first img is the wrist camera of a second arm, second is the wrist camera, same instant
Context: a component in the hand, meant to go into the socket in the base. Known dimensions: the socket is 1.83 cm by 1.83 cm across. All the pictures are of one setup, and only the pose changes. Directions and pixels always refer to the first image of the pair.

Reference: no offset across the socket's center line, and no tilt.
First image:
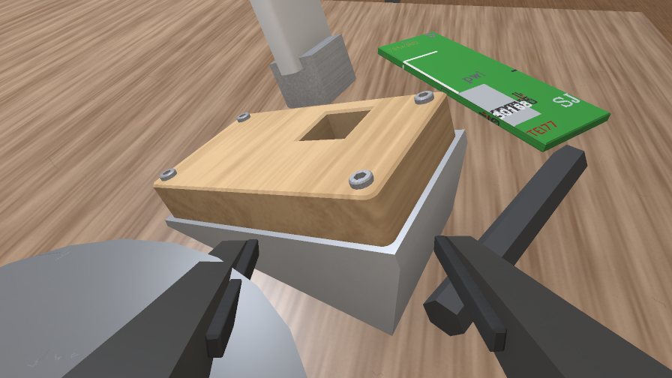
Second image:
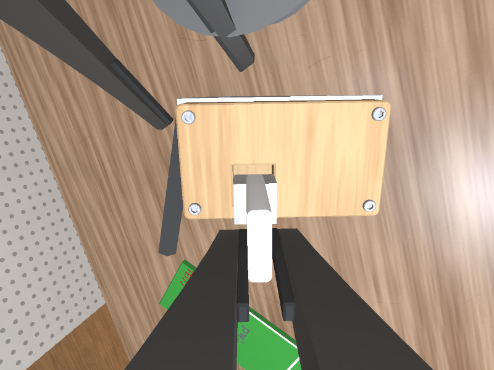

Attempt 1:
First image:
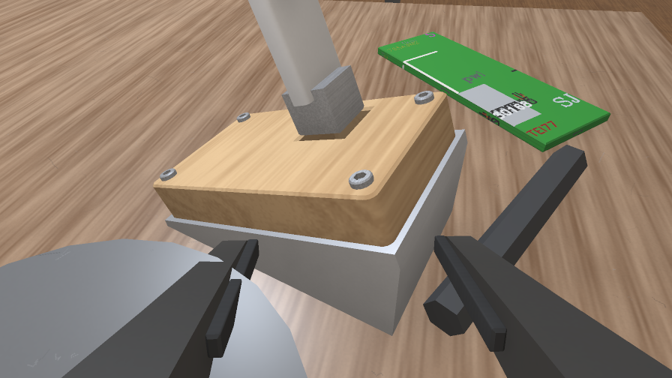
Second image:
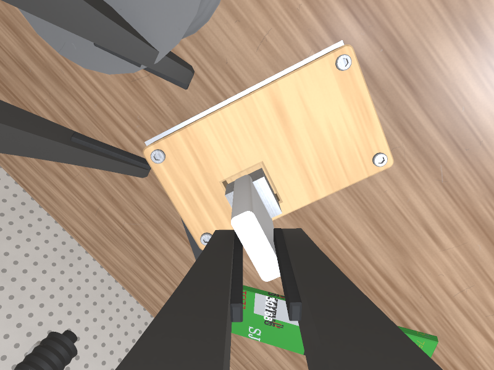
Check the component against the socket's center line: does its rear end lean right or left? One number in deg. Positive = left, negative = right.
0
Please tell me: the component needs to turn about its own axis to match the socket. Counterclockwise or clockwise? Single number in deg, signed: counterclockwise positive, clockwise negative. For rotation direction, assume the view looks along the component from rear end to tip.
0
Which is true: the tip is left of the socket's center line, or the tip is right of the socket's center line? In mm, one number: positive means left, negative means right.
0.3
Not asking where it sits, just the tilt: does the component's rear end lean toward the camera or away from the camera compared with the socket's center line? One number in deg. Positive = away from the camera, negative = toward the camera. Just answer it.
0
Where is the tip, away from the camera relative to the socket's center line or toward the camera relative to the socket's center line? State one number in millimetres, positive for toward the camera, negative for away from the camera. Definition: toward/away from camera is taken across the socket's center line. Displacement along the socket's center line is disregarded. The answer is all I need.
-0.5
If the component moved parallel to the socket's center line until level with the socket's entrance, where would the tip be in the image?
(332, 123)

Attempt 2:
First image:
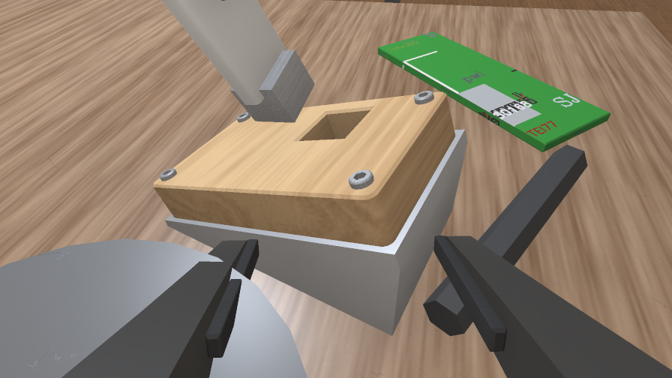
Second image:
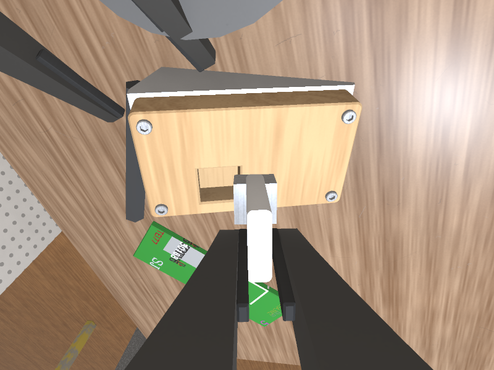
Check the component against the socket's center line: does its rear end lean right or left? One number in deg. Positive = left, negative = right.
9
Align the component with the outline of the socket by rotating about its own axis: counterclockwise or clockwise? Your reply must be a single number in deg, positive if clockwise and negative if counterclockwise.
0
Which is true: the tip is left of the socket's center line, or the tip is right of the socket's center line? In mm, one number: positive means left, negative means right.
11.9
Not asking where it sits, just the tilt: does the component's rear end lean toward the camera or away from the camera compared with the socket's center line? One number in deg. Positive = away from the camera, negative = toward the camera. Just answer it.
-20
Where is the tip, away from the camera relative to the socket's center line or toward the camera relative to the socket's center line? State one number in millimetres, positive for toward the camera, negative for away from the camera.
-7.4
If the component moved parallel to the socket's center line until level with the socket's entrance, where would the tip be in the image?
(297, 130)

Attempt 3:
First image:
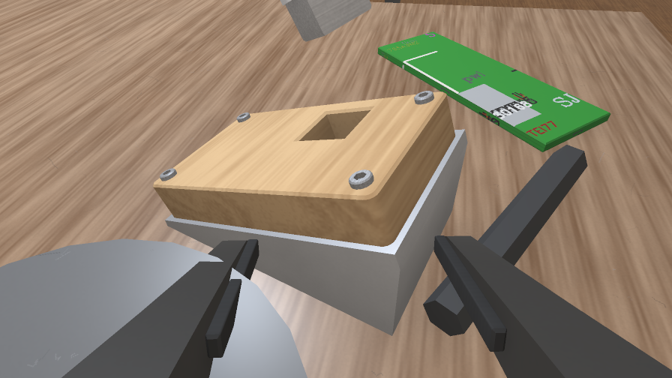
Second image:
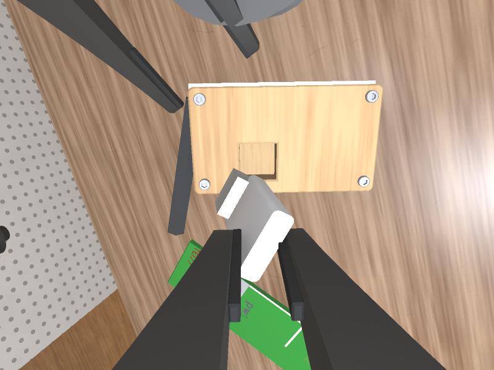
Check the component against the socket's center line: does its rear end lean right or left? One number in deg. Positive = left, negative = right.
7
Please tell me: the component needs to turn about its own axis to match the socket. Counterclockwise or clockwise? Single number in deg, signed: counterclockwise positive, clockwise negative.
30
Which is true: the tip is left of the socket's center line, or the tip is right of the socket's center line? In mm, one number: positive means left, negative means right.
-10.6
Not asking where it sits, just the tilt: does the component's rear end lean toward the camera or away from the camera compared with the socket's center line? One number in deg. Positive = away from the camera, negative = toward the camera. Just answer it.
5
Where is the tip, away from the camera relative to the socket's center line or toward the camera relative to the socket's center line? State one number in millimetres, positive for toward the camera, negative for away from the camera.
-0.2
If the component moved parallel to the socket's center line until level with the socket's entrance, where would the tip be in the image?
(365, 111)

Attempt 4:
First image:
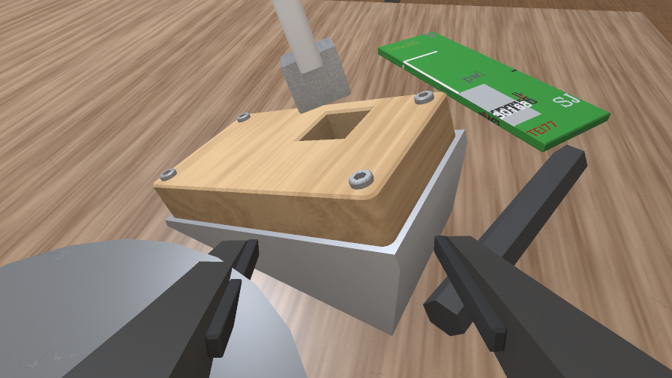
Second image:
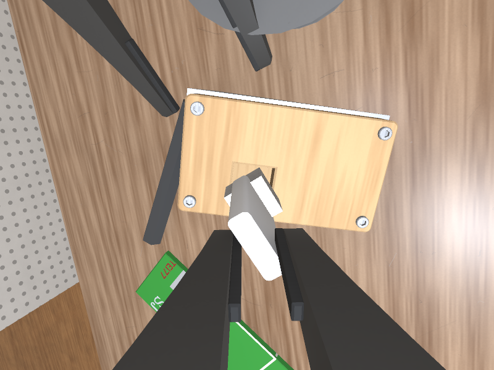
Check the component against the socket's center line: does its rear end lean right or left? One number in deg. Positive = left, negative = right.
0
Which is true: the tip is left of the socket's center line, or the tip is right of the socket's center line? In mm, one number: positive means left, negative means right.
0.1
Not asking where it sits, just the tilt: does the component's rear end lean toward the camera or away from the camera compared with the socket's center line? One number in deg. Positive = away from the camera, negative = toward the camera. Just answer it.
0
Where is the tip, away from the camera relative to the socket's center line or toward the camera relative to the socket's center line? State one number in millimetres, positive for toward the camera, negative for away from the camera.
0.0
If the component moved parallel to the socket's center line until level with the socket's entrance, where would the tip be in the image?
(333, 123)

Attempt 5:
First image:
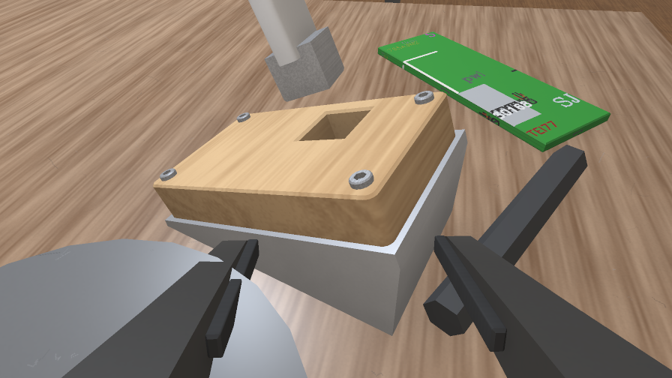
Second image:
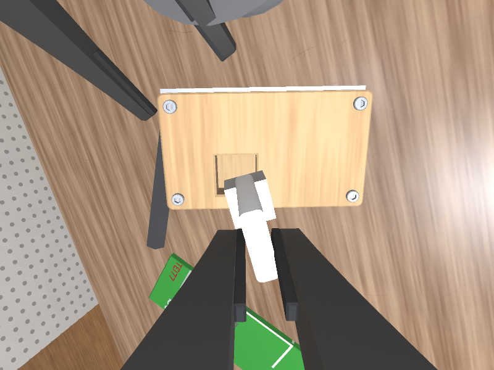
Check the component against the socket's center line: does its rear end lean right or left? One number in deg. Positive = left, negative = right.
3
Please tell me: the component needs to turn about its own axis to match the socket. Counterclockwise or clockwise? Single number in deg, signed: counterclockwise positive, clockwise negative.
-14
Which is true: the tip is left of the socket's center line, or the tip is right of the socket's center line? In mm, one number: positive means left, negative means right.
1.0
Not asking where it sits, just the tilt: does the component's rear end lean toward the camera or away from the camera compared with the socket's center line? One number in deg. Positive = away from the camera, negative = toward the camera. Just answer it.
2
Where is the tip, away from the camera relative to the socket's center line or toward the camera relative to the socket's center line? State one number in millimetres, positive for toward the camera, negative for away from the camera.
-6.6
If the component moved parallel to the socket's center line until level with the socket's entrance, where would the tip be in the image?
(328, 118)
